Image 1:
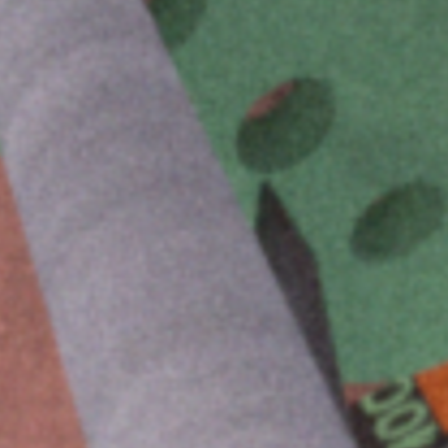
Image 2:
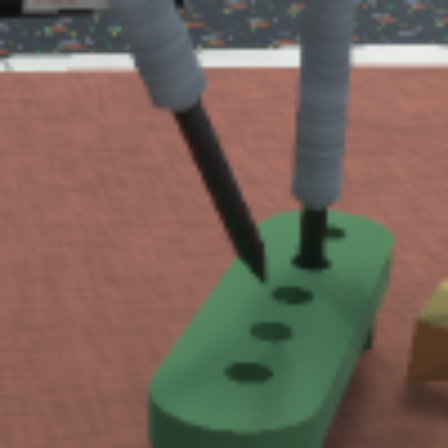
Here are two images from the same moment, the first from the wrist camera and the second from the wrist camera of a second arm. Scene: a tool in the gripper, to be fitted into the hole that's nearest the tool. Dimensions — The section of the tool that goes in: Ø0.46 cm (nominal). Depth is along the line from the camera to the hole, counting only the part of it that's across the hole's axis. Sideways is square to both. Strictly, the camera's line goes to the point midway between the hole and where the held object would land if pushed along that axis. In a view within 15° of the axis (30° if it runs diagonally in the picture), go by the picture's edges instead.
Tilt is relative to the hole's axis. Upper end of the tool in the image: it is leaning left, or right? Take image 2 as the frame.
left
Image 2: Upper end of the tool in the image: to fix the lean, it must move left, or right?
right
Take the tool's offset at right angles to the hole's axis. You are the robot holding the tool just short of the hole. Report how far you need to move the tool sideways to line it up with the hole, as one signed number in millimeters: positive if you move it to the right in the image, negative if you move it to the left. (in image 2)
+1.5 mm
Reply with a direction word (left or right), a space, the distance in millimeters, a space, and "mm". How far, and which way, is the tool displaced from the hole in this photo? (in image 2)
left 1.5 mm
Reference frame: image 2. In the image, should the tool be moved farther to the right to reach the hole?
Yes
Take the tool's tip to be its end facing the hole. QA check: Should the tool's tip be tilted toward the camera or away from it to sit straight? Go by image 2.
The tip should be tilted 17° toward the camera.
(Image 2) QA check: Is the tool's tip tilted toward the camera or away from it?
The tip is tilted 17° away from the camera.
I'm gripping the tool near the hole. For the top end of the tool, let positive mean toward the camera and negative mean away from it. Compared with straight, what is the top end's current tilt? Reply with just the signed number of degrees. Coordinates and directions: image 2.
17
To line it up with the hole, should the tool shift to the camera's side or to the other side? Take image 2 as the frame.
the camera's side
